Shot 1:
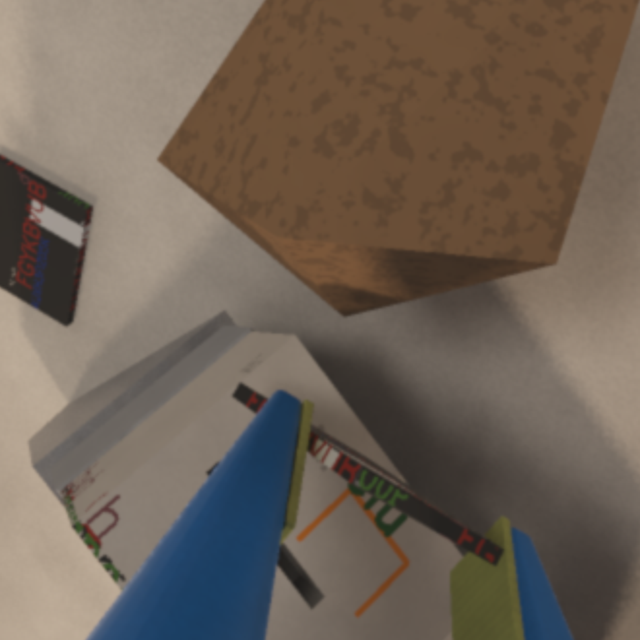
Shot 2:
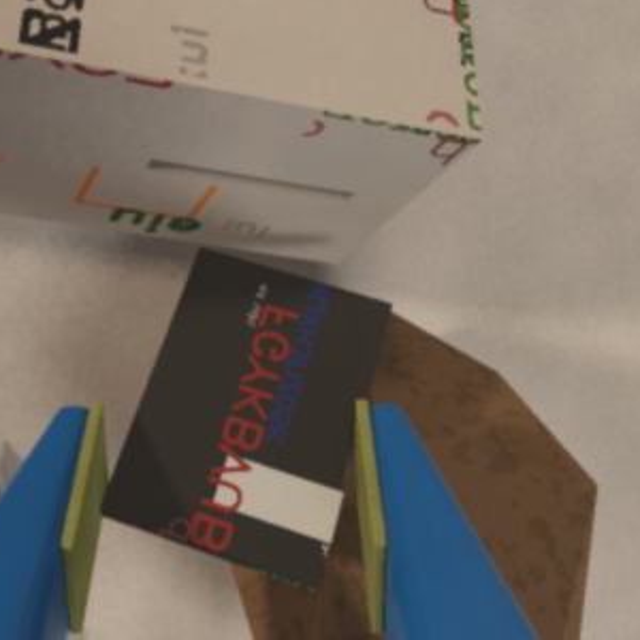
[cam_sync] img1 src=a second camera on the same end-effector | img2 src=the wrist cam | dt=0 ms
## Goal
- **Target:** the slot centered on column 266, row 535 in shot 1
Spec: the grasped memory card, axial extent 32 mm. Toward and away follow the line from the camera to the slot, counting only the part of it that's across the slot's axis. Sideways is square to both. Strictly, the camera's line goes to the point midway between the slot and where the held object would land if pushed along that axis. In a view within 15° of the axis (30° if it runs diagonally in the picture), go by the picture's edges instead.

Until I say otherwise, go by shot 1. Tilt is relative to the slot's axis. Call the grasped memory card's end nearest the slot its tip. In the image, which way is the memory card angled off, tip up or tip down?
Tip up
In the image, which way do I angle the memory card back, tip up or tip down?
Tip down
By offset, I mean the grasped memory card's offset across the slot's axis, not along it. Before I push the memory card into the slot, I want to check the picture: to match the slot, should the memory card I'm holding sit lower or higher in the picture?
lower
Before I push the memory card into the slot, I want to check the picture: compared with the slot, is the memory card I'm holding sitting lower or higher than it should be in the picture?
higher
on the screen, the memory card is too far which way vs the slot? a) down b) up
b
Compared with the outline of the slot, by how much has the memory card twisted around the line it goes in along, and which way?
Anticlockwise, 21°.
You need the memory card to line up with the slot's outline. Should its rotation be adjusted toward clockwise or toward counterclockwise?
It should be adjusted toward clockwise.
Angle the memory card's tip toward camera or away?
away
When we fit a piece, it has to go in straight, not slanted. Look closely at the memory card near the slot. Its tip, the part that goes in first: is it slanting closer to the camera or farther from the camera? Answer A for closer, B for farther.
A
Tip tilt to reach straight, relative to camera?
17° away from the camera.
